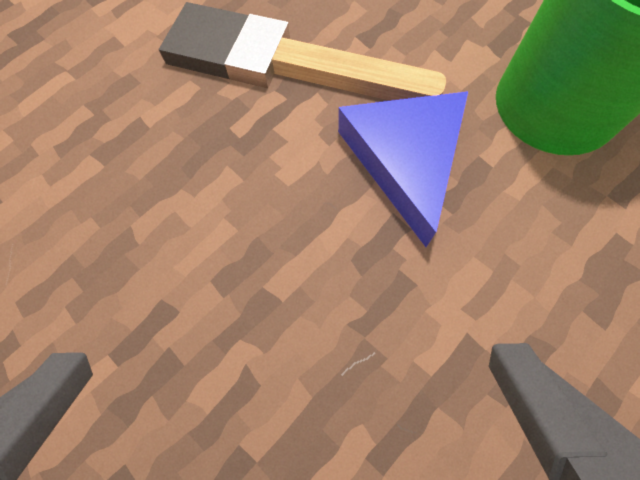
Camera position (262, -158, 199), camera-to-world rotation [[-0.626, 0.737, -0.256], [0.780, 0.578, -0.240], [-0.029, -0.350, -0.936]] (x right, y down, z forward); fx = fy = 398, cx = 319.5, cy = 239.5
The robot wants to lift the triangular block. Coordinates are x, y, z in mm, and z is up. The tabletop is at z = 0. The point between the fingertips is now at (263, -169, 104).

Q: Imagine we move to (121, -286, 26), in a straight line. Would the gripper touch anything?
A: No.
